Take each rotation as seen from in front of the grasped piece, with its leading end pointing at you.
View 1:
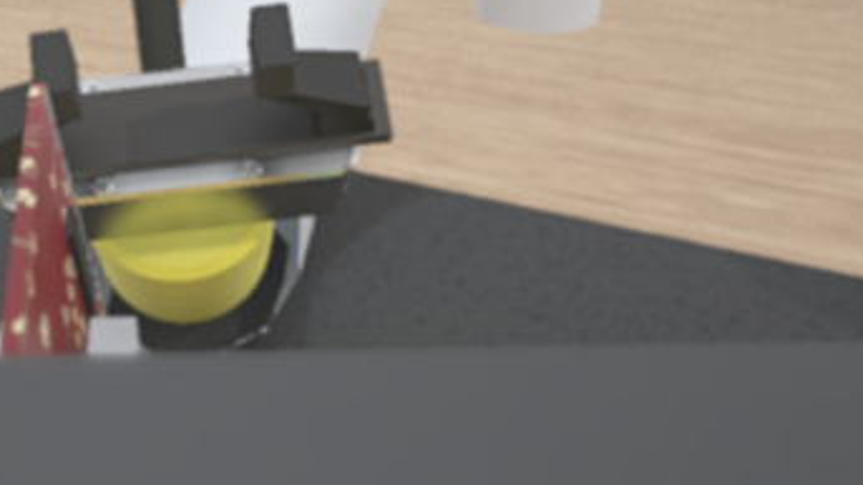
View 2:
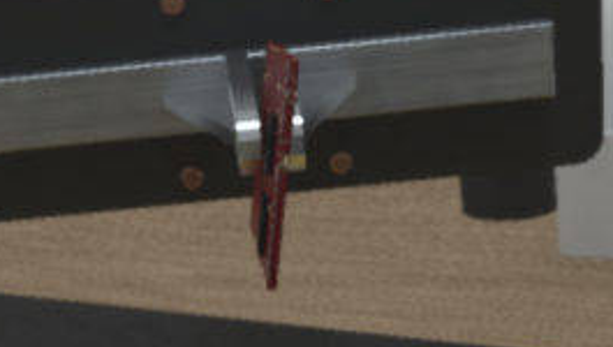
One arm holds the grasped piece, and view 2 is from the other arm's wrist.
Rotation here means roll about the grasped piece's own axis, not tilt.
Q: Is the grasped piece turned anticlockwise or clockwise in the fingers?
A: Clockwise
